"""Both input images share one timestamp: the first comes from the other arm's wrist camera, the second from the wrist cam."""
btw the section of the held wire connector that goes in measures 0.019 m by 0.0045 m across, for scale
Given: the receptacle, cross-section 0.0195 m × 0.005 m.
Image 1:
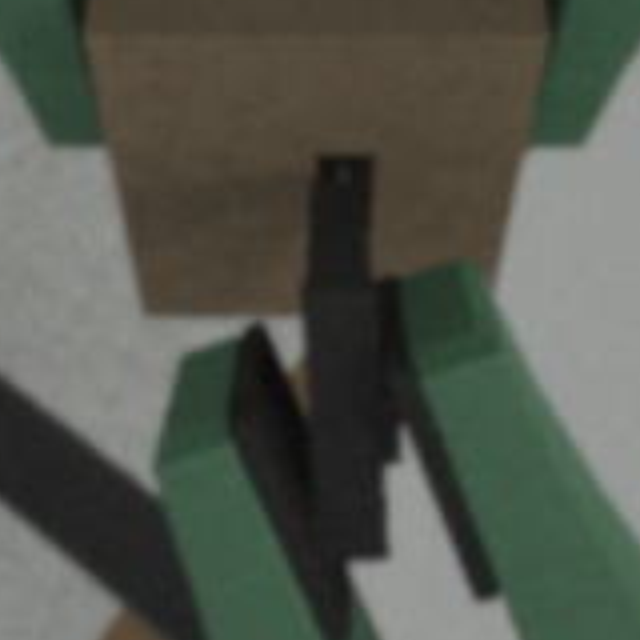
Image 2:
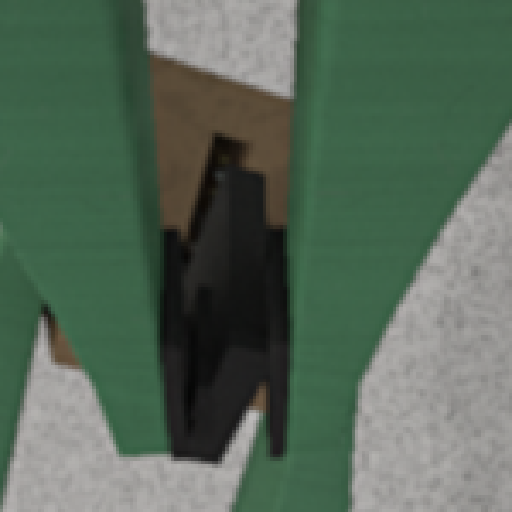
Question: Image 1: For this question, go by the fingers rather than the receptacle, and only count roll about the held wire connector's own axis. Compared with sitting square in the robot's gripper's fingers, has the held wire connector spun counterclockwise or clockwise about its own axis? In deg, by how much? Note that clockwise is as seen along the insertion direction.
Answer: Clockwise, 18°

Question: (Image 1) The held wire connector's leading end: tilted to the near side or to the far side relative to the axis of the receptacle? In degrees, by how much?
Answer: Far side, 34°

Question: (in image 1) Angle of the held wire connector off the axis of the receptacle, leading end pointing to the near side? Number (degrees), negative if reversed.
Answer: -34

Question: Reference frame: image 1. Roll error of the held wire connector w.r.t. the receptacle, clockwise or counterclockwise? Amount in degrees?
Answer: Counterclockwise, 4°

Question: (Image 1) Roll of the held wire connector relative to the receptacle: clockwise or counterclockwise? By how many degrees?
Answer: Counterclockwise, 4°

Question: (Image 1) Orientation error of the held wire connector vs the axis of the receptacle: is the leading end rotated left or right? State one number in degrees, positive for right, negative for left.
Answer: 0

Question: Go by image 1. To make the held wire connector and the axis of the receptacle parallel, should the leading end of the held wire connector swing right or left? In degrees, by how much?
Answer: 0°
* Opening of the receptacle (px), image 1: (343, 223)
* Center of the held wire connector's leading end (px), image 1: (342, 282)
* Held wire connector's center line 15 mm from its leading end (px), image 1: (344, 354)
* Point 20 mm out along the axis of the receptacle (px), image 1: (346, 420)
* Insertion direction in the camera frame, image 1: [0.00, -0.83, 0.55]
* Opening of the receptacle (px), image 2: (210, 217)
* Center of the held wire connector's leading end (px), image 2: (222, 227)
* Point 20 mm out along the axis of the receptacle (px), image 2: (244, 250)
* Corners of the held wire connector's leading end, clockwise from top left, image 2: (227, 161), (265, 170), (217, 285), (183, 278)
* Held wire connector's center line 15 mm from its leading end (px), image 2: (223, 322)
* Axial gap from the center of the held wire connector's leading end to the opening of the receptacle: 6 mm
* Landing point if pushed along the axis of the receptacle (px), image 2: (212, 218)
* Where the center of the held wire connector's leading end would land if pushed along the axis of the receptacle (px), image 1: (341, 223)

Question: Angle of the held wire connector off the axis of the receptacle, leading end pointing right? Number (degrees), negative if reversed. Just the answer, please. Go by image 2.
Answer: 9

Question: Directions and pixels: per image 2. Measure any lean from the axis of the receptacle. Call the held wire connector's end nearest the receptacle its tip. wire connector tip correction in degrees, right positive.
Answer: -9
